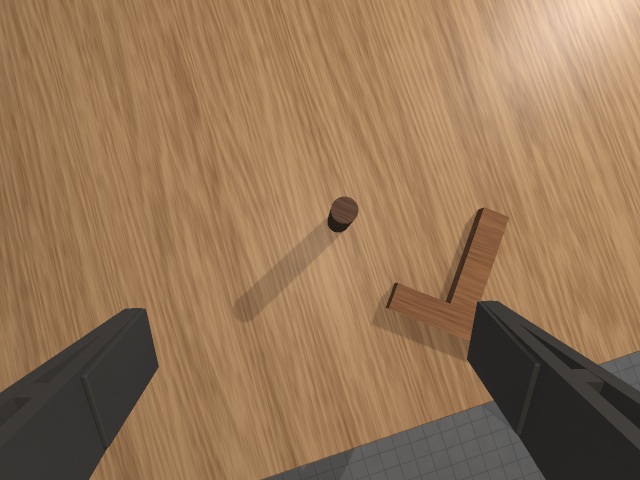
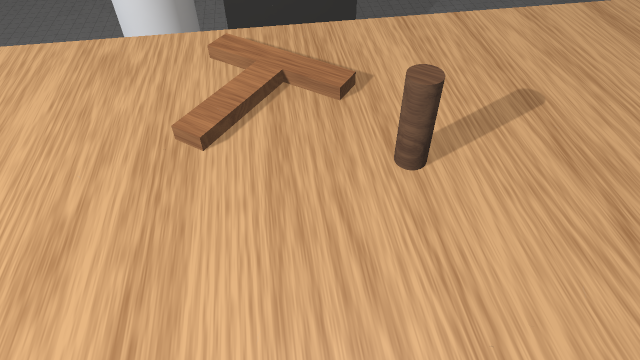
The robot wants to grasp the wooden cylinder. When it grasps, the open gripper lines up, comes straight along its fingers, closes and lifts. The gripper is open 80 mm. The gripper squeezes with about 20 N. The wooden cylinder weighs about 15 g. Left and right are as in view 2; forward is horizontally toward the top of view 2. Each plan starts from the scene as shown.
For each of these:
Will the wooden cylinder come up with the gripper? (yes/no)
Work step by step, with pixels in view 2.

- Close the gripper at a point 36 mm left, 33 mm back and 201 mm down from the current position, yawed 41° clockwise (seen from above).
Open fingertips: [366, 69] and [460, 121]
Their height above the table: 36 mm
Way in: clear.
The fingers overlap it by 9 mm from their tips.
They only catch its edge, so the first finger pushes it aside.
Answer: no

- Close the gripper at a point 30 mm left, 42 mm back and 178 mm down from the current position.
Open fingertips: [361, 65] and [495, 74]
Their height above the table: 59 mm
Way in: clear.
The fingers overlap it by 4 mm from their tips.
They only catch its edge, so the first finger pushes it aside.
Answer: no

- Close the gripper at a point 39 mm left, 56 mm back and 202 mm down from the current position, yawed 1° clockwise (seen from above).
Open fingertips: [345, 109] and [476, 121]
Their height above the table: 35 mm
Way in: clear.
The fingers overlap it by 32 mm from their tips.
Width at the pads: 22 mm
Once gripped, the pads press on it head-on.
Weight: about 15 g
Center of mass: [417, 120]
The pads can hold that.
Answer: yes

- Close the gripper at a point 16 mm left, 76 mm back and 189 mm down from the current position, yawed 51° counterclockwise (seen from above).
Open fingertips: [415, 151] and [497, 90]
Their height above the table: 48 mm
Way in: clear.
The fingers overlap it by 24 mm from their tips.
They meet a corner or a slope.
That's too steep for friction to hold.
Answer: no

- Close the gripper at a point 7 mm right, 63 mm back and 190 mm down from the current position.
Open fingertips: [423, 101] and [562, 111]
Their height above the table: 46 mm
Way in: a finger hits the wooden cylinder at [426, 65].
Answer: no
